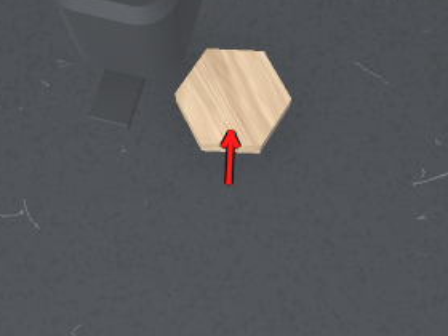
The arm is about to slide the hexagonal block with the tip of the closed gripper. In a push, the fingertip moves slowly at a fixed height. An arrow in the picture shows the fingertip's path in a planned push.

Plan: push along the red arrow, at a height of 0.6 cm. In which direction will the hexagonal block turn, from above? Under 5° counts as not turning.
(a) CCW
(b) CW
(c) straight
c
